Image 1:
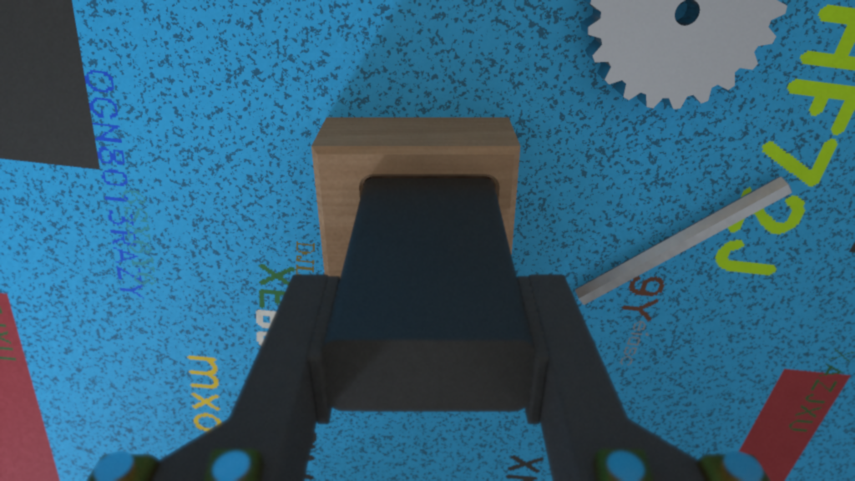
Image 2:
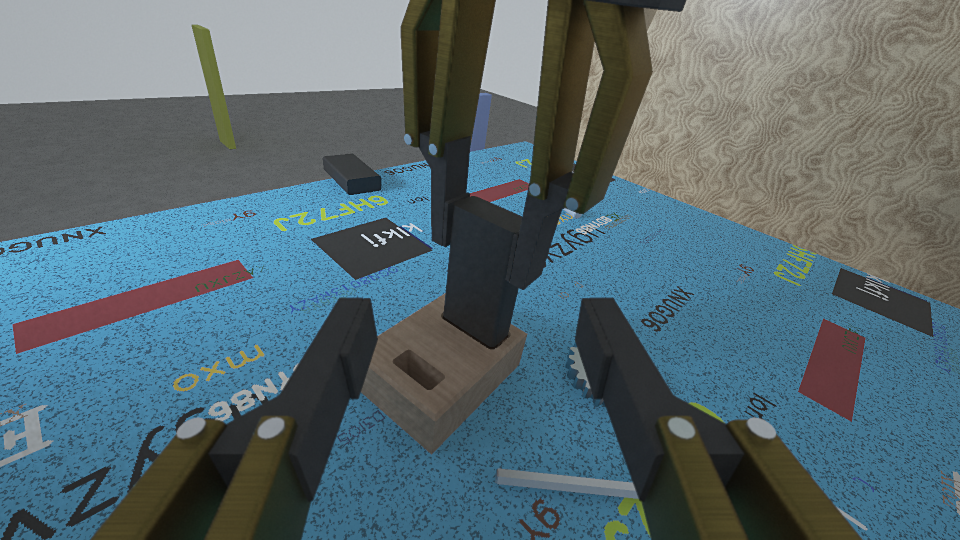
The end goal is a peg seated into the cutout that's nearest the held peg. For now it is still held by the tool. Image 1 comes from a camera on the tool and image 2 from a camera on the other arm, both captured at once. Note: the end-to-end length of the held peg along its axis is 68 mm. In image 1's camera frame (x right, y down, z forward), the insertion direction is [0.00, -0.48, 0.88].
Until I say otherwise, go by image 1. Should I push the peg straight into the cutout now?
Yes. It's lined up and straight, so push it straight in.
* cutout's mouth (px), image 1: [429, 205]
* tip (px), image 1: [428, 205]
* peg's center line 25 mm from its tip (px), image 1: [428, 251]
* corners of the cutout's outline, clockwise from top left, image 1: [362, 177], [496, 177], [493, 232], [365, 232]
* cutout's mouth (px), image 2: [475, 324]
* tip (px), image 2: [475, 324]
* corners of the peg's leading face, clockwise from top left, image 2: [441, 315], [460, 302], [510, 332], [492, 348]
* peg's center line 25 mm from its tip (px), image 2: [481, 288]
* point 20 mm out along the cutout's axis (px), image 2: [479, 296]
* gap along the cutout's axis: 0.2 mm
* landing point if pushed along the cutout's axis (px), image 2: [475, 324]
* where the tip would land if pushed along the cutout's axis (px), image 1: [428, 205]
